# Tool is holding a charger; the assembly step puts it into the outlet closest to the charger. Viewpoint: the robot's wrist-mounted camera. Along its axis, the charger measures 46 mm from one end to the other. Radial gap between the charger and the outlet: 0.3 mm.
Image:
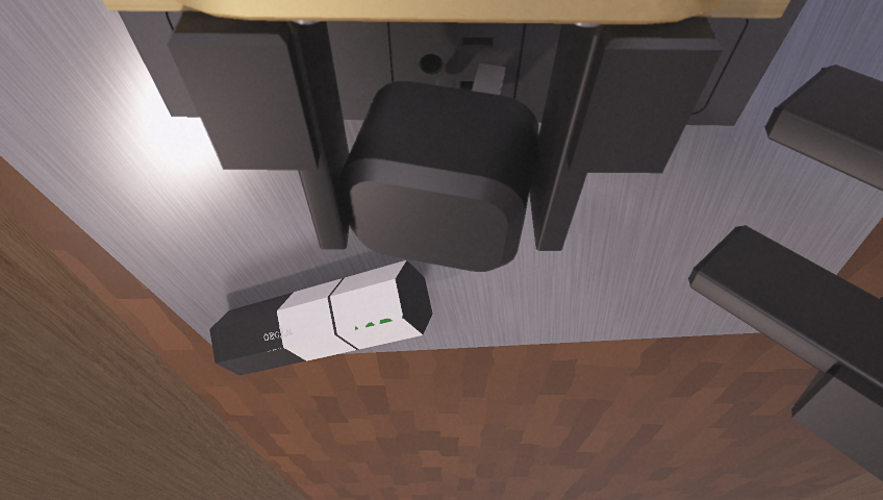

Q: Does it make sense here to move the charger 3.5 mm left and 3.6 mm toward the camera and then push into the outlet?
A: Not yet. Swing the charger's back end 12° right, pivoting on its leading end. Then make that move, and guide it straight in.
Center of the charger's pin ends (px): (469, 85)
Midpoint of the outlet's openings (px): (455, 64)
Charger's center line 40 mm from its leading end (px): (434, 207)
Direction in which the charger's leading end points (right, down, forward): [0.21, -0.80, 0.56]
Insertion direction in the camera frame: [0.01, -0.82, 0.57]
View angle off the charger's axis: 39°
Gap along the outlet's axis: 3.6 mm
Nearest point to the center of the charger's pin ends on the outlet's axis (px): (455, 73)
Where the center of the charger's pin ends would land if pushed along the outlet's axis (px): (469, 76)
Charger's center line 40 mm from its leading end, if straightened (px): (472, 211)
